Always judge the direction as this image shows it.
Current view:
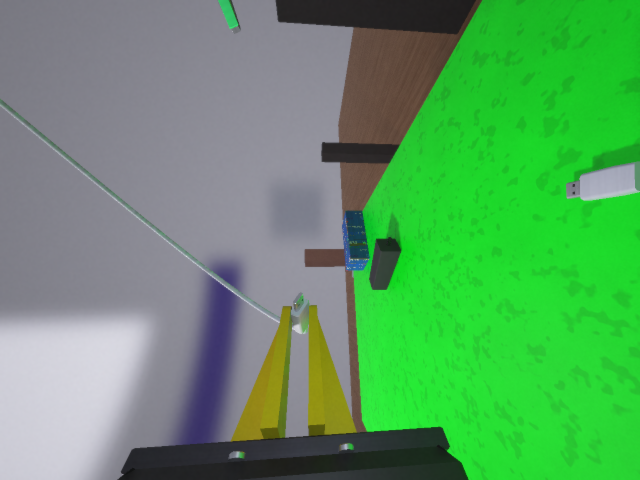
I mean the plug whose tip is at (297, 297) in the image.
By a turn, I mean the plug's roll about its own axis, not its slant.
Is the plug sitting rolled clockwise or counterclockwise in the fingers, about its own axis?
Clockwise

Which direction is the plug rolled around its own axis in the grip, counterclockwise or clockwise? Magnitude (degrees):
29 degrees clockwise
